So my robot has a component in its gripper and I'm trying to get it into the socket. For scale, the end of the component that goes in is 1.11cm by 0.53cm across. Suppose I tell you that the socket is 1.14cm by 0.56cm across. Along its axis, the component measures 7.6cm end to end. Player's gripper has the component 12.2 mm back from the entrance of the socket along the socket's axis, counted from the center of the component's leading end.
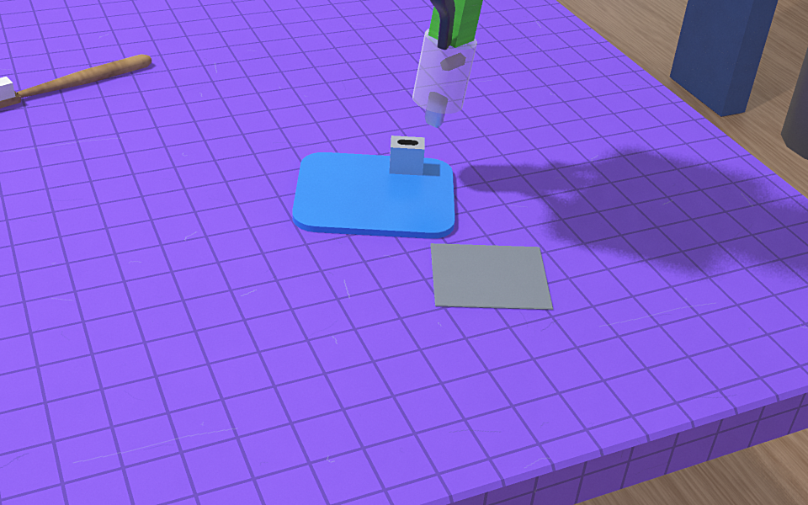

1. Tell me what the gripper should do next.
Swing the component's upper end 6 degrees left and 3 degrees closer to the camera, pivoting on its bottom. Twist it 38 degrees counterclockwise, as seen from its upper end. Move the component 12.4 mm left. Then guide it straight in.
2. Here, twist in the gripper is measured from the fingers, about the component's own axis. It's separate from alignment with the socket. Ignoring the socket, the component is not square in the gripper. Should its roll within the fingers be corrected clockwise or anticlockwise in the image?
Anticlockwise
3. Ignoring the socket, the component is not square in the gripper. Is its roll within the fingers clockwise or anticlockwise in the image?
Clockwise
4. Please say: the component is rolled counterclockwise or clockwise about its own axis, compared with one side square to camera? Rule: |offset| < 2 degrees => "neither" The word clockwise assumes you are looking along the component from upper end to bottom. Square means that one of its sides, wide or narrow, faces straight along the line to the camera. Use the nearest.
clockwise
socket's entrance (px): (407, 142)
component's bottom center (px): (432, 124)
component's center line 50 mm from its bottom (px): (451, 35)
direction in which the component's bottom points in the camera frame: [-0.17, 0.81, 0.56]
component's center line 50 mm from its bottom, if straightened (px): (440, 36)
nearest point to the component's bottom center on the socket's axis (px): (409, 122)
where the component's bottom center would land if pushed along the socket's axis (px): (431, 144)
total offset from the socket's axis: 12.4 mm
